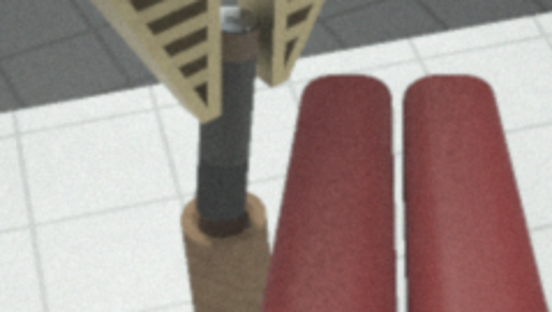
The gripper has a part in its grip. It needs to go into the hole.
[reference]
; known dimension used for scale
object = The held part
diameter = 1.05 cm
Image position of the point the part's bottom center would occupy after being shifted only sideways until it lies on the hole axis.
(222, 209)
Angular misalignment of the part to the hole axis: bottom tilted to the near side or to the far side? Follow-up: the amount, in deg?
near side, 5°
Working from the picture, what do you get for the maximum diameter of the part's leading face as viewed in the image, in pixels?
49 px
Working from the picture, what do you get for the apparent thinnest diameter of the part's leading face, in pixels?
29 px
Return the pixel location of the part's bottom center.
(220, 207)
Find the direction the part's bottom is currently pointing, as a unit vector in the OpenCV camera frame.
[-0.11, 0.81, 0.58]
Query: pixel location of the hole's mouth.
(223, 216)
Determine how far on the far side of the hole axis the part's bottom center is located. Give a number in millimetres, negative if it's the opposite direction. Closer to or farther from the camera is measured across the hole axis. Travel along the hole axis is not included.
+1
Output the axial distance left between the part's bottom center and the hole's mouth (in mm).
2 mm
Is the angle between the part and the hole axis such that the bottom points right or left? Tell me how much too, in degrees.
left, 8°
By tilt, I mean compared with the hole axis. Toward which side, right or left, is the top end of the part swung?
right
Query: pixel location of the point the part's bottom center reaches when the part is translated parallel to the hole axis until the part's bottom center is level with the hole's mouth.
(221, 214)
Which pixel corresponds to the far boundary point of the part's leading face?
(218, 193)
